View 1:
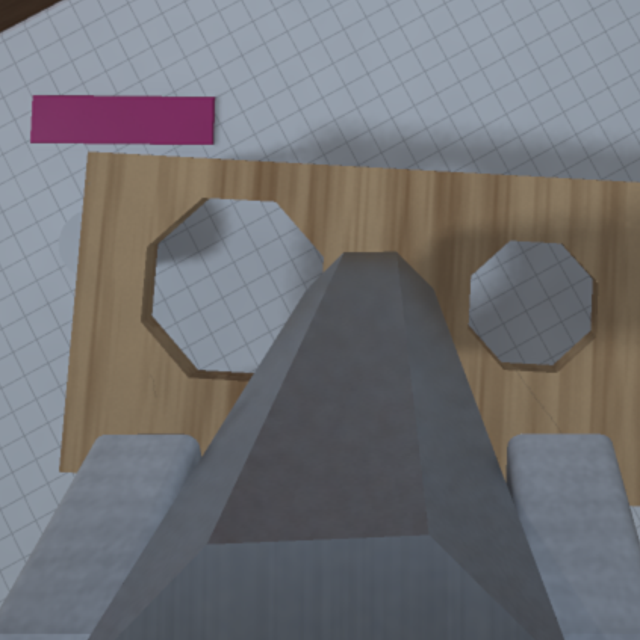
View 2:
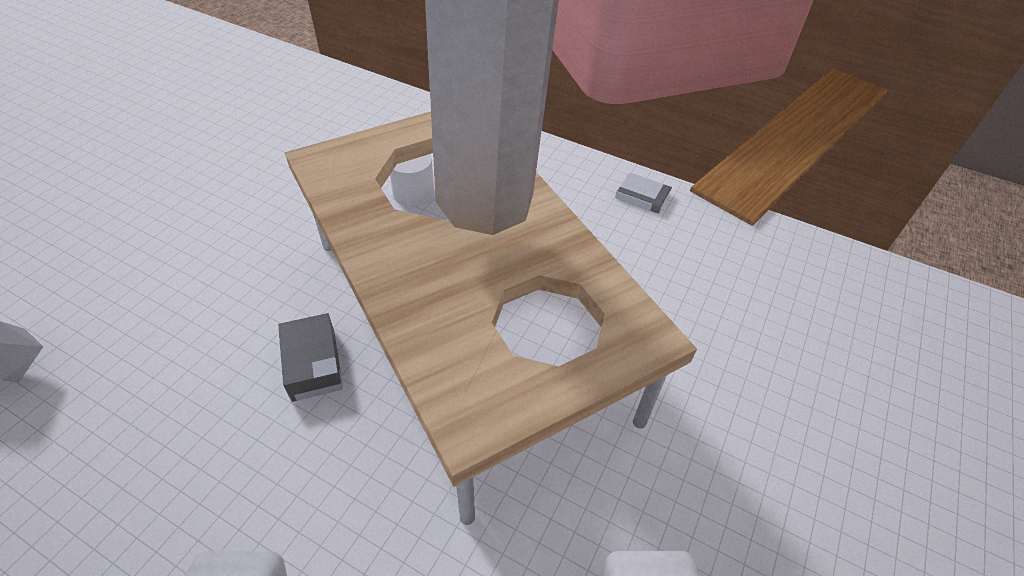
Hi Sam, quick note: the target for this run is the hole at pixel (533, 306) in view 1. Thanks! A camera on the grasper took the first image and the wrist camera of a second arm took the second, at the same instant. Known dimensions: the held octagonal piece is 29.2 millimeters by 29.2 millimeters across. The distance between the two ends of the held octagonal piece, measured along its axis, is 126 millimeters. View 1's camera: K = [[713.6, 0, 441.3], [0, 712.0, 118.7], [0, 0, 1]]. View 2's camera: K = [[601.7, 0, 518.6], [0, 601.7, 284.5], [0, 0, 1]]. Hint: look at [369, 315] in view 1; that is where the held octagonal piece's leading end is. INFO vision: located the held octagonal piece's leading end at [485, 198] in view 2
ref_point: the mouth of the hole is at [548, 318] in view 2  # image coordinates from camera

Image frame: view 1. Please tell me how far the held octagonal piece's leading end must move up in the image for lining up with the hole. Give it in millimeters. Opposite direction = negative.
-1
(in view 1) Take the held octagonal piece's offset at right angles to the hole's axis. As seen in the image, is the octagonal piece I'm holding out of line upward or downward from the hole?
upward
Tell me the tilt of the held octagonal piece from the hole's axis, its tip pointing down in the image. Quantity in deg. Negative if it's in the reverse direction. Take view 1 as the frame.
0
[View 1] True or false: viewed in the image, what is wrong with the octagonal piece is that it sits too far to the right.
False
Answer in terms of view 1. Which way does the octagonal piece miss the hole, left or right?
left
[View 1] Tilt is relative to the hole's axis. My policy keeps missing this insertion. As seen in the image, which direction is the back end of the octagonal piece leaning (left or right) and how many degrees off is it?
Right, 5 degrees
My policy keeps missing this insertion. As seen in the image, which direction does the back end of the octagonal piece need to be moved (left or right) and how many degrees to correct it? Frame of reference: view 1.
Left, 5 degrees
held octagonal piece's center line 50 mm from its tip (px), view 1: [362, 382]
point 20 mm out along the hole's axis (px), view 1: [544, 323]
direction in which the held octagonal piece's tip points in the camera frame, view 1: [-0.08, 0.06, 1.00]
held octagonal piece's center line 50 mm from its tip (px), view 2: [490, 58]
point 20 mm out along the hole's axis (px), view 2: [554, 274]
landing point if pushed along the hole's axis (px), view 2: [485, 237]
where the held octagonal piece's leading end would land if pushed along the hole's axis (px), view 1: [377, 301]
